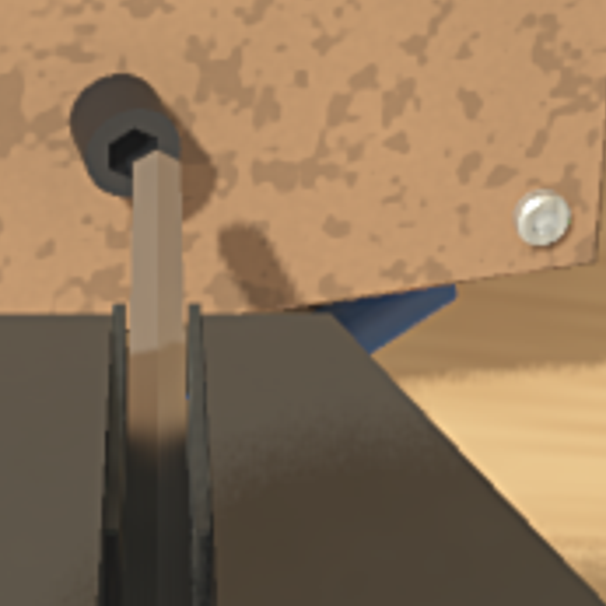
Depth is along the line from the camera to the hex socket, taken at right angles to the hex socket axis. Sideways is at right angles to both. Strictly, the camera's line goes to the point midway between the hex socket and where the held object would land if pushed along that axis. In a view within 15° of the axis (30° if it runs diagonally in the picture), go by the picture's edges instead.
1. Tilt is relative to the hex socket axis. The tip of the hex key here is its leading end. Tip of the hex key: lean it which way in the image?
Left
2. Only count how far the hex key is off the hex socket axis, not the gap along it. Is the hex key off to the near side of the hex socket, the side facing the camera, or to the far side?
near
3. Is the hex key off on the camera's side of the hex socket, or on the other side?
the camera's side
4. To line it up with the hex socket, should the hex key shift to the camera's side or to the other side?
the other side
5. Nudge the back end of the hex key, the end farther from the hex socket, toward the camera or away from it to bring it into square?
Away from it
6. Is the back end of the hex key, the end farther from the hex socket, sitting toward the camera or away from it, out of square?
Toward the camera
